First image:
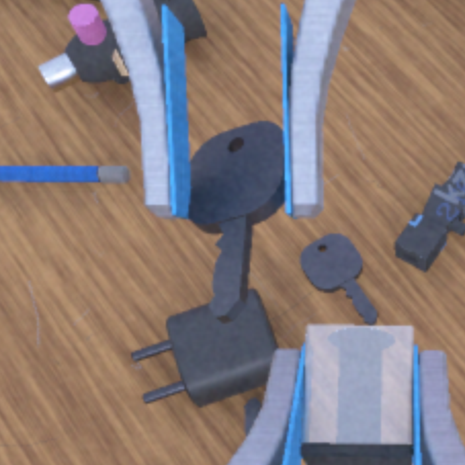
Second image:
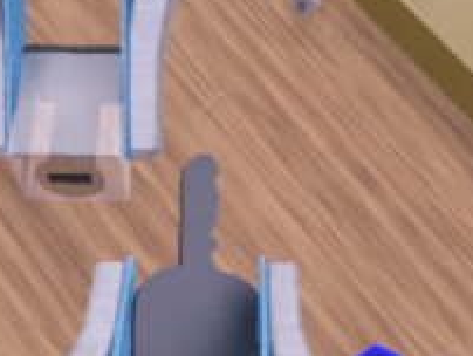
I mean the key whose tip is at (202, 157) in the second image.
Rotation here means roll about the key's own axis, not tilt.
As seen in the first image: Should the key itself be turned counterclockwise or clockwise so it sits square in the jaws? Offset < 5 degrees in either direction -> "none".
Clockwise
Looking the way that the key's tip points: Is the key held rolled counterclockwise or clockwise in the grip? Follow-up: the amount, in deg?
Clockwise, 21.4 degrees
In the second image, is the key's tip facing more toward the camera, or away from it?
Away
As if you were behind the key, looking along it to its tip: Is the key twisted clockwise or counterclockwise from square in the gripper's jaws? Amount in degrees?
Clockwise, 21.4 degrees
